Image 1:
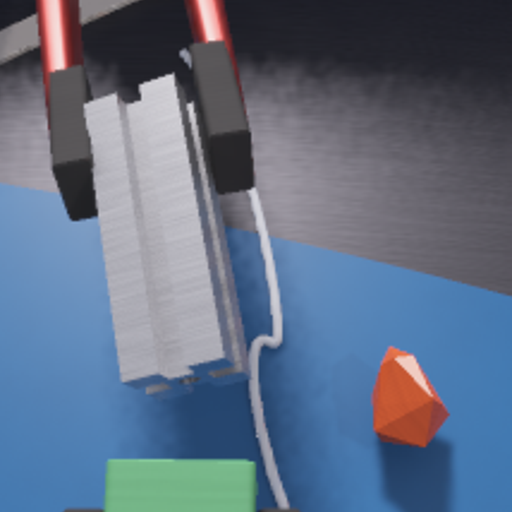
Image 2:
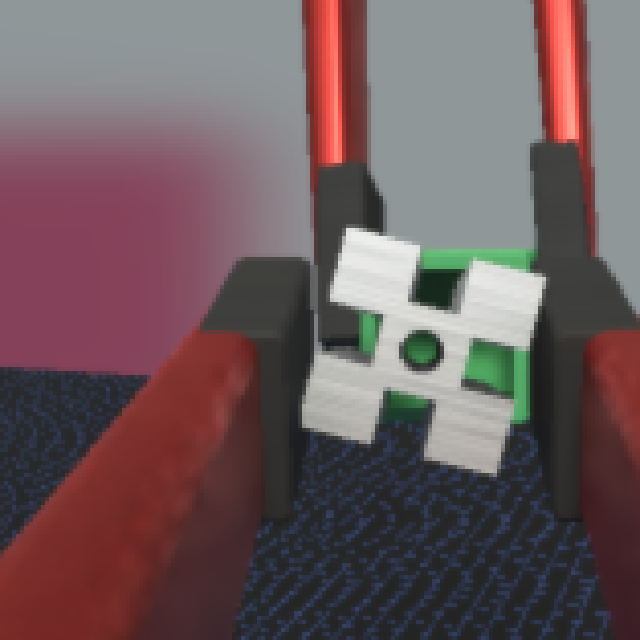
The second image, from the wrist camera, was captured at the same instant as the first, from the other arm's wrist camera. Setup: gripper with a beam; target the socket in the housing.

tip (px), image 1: (189, 380)
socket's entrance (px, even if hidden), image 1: (186, 475)
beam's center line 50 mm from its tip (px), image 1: (152, 153)
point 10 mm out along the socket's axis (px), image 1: (188, 423)
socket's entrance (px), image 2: (443, 338)
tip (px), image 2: (421, 347)
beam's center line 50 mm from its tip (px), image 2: (421, 350)
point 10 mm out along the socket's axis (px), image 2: (432, 344)
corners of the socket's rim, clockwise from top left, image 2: (374, 268), (512, 268), (513, 408), (376, 406)
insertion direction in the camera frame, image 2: [0.14, 0.05, 0.99]
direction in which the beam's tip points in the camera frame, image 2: [-0.04, 0.13, 0.99]
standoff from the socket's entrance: 18.4 mm
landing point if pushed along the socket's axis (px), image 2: (443, 336)
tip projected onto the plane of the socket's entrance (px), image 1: (186, 474)
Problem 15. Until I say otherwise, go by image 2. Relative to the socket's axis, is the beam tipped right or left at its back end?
right
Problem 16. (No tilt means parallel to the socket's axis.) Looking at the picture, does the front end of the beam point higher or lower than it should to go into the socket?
lower
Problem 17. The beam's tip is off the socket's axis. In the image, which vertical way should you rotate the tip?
Up
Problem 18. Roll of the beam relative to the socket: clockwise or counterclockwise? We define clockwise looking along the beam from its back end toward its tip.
clockwise
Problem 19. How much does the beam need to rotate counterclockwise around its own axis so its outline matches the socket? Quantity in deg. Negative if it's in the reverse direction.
14.4
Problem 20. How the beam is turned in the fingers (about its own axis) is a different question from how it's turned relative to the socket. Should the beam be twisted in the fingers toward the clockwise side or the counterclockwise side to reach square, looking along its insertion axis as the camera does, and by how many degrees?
the counterclockwise side, 14.4 degrees
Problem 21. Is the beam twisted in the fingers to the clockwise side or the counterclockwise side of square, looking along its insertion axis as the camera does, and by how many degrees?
the clockwise side, 14.4 degrees
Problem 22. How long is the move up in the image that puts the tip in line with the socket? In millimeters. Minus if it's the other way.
-0.3
